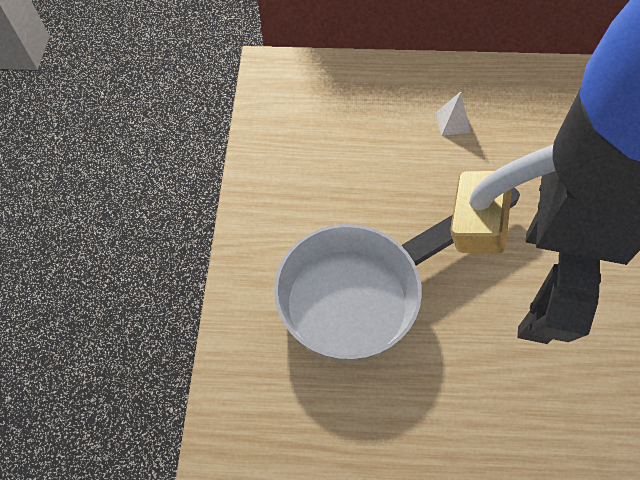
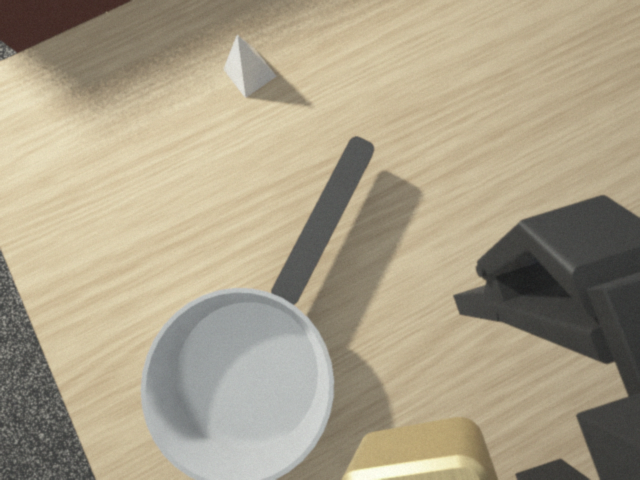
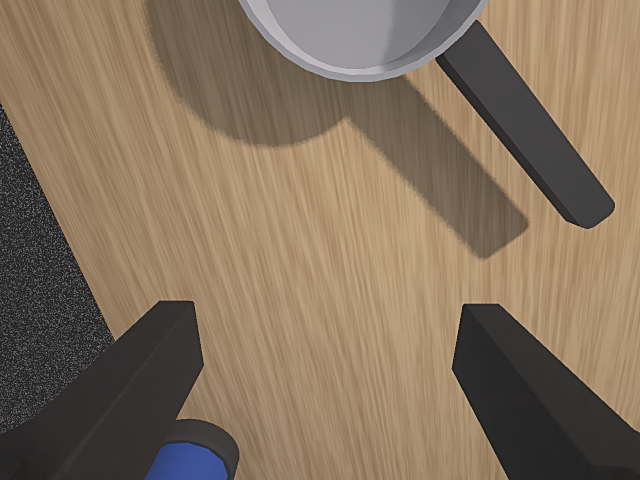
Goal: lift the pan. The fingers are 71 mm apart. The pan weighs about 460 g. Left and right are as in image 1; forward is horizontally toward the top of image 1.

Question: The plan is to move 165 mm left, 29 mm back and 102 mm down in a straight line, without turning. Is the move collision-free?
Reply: Yes.
